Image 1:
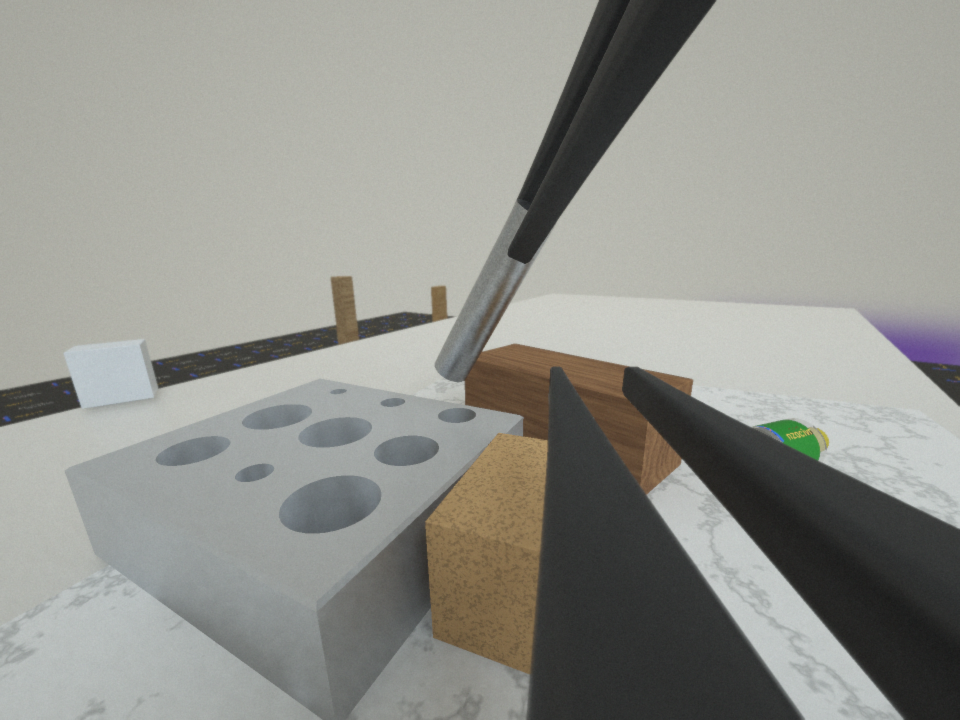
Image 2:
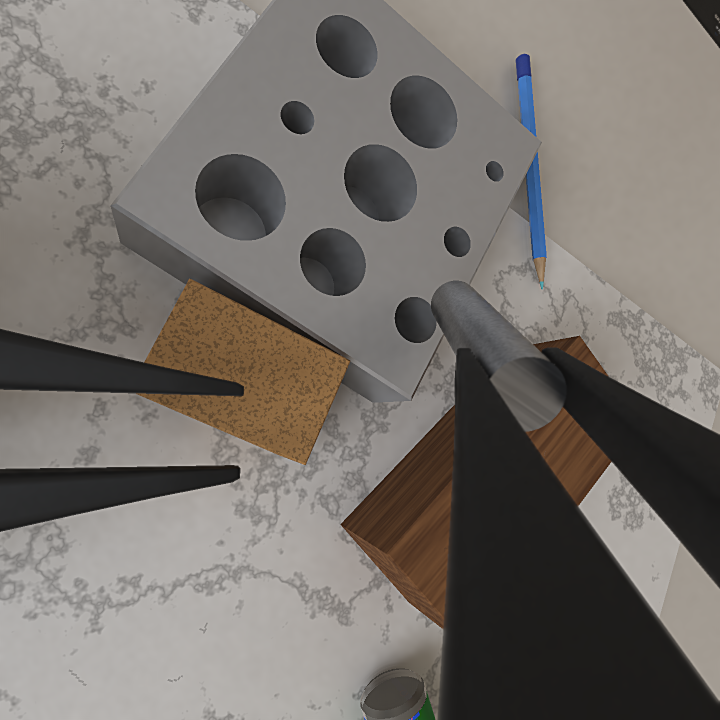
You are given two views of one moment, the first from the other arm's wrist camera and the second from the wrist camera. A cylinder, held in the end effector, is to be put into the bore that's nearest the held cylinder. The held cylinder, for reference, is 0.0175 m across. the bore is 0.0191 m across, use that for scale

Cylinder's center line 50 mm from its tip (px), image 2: (487, 346)
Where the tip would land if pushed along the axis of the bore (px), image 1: (452, 411)
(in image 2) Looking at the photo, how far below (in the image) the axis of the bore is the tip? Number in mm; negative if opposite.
-0.5
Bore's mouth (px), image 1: (457, 415)
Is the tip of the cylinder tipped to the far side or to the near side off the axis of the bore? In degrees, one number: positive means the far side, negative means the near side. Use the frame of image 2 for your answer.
29
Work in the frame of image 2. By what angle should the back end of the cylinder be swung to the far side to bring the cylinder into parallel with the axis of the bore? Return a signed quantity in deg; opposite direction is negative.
29
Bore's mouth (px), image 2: (415, 319)
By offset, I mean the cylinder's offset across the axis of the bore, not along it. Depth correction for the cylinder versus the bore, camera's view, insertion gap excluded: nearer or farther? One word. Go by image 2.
nearer
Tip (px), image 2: (454, 304)
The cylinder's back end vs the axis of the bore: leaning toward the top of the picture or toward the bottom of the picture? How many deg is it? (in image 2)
Down, 17°
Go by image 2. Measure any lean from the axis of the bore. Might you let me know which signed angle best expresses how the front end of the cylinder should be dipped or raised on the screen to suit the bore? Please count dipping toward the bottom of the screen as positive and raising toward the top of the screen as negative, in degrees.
+17°
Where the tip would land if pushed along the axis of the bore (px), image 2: (425, 315)
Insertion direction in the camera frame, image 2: [-0.36, 0.10, 0.93]
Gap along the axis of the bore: 22.3 mm
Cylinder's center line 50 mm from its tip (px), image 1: (497, 284)
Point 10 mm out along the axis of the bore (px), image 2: (427, 315)
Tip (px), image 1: (450, 369)
